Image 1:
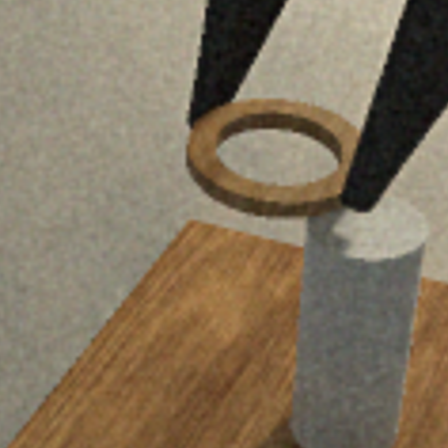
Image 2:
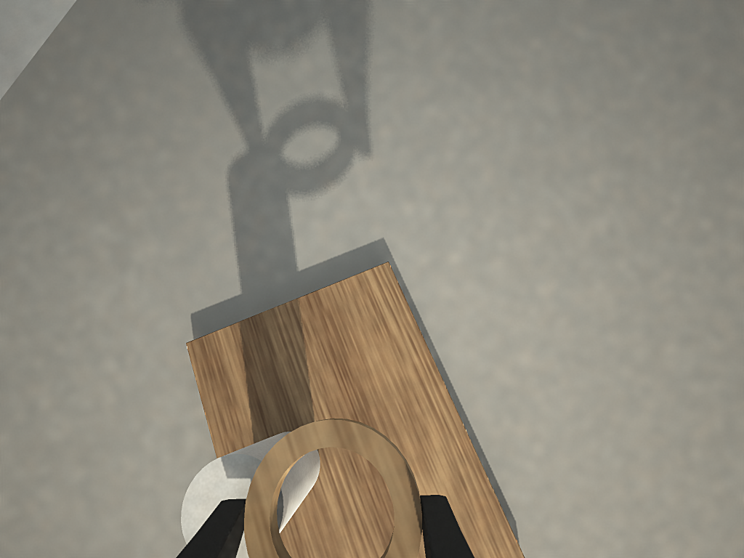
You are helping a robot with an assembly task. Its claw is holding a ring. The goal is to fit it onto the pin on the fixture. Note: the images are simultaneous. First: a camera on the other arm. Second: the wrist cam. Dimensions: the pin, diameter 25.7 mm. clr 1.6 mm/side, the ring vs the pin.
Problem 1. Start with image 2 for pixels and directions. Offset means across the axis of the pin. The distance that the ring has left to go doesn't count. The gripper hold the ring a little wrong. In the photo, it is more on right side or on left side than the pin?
Right side
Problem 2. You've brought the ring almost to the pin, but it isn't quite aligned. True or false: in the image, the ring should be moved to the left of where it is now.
True
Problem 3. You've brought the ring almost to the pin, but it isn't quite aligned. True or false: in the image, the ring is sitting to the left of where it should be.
False
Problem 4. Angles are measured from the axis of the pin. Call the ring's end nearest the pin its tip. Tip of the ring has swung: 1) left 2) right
2
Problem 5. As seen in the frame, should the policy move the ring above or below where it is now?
Below
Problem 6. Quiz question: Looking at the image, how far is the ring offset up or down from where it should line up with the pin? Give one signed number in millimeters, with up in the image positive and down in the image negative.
+1.2 mm
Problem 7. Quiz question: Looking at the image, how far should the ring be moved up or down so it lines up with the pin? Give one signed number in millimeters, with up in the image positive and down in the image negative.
-1.2 mm
